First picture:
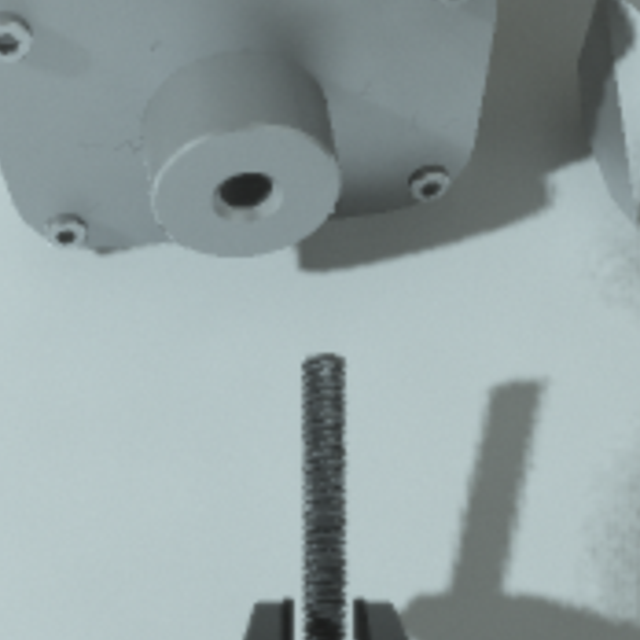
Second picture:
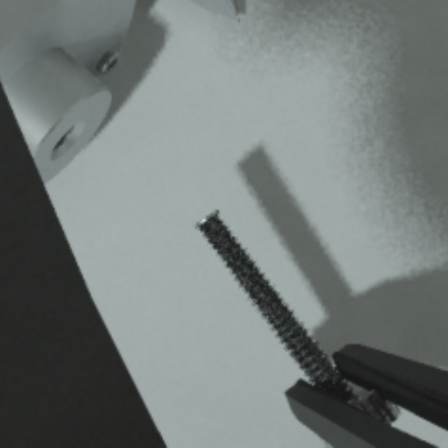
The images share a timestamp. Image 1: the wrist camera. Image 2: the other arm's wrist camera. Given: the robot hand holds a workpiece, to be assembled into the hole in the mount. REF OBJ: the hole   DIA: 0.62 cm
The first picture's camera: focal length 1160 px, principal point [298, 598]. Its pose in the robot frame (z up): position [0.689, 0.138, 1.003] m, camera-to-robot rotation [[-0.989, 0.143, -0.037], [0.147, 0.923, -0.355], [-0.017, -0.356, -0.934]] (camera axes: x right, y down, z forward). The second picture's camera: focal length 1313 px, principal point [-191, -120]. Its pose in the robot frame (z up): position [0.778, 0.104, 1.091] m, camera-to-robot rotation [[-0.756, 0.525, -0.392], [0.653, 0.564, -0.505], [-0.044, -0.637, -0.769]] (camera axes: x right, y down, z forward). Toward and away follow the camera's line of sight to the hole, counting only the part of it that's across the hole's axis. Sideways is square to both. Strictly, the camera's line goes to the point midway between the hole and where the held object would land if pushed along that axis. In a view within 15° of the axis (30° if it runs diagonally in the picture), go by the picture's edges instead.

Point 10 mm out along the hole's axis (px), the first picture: [259, 269]
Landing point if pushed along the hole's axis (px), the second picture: [89, 118]
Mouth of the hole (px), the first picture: [247, 198]
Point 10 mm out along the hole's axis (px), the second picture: [113, 182]
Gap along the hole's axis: 23.9 mm
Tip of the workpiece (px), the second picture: [205, 217]
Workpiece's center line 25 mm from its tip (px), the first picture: [324, 589]
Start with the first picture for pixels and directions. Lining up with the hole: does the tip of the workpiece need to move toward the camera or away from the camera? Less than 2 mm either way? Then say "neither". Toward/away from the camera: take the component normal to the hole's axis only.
neither
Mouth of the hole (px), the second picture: [67, 141]
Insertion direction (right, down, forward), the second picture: [-0.65, -0.56, 0.50]
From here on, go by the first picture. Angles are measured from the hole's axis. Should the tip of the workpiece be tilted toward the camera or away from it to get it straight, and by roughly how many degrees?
Away from the camera, 12°
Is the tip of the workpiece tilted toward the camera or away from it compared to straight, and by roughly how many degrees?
Toward the camera, 12°
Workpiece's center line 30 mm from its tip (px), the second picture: [334, 390]
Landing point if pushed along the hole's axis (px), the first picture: [291, 183]
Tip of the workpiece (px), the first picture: [323, 360]
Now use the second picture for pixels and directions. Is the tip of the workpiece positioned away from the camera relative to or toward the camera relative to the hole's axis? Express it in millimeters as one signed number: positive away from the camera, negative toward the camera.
1.1
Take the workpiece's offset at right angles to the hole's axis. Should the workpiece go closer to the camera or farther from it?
Closer
